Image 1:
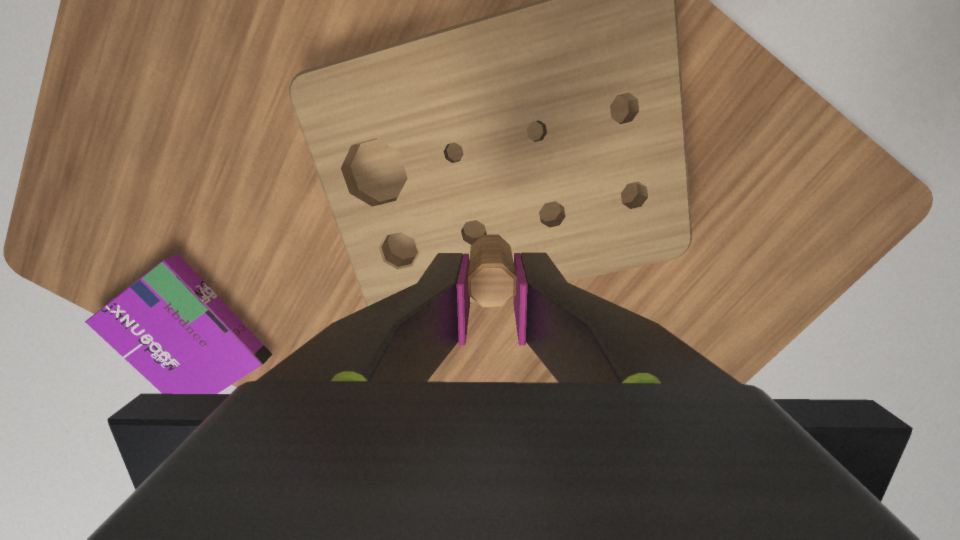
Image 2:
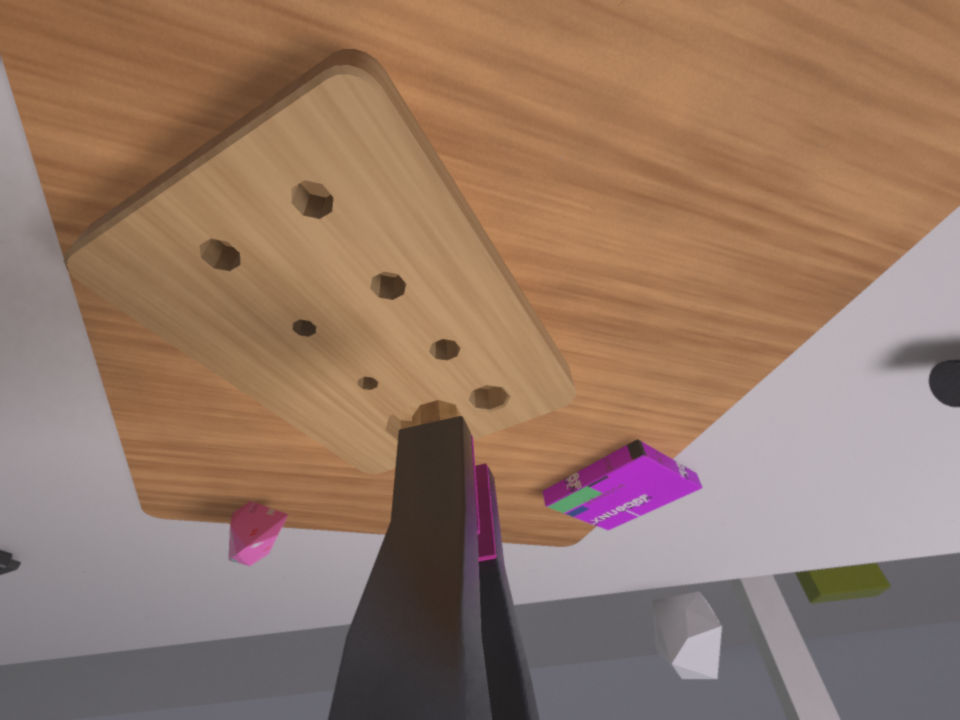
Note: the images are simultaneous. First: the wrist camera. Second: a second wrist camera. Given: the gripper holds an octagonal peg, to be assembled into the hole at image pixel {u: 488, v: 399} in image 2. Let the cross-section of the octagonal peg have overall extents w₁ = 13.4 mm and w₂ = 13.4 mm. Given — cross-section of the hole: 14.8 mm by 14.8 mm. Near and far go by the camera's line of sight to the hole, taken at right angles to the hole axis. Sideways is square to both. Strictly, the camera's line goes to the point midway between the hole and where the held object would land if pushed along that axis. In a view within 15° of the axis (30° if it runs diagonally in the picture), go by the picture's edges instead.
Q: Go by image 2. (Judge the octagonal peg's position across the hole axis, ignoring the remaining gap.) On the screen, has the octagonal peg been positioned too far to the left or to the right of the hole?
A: It has been positioned too far to the left.
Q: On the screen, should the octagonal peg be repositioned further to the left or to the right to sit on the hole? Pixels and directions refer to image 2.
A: It should be repositioned further to the right.
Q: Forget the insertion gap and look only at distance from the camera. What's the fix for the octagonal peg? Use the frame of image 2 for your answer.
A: Move it away from the camera.
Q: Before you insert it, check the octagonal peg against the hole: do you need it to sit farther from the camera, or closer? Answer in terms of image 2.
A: Farther
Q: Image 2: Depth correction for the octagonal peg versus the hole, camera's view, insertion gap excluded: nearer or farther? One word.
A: farther
